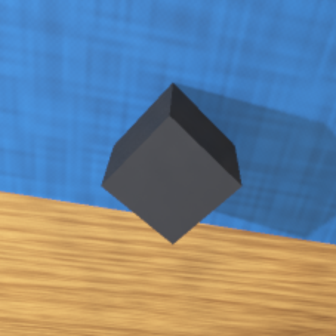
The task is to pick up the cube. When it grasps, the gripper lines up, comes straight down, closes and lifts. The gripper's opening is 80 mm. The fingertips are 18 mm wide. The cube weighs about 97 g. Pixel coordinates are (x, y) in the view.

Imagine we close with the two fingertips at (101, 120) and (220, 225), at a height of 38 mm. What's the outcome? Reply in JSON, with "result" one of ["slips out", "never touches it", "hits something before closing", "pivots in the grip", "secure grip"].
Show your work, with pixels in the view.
Way in: clear.
The fingers overlap it by 10 mm from their tips.
Width at the pads: 47 mm
Once gripped, the pads press on it head-on.
Weight: about 97 g
Center of mass: (172, 164), 2 mm horizontally from the middle of where it's gripped
The pads can hold that.
Answer: {"result": "secure grip"}
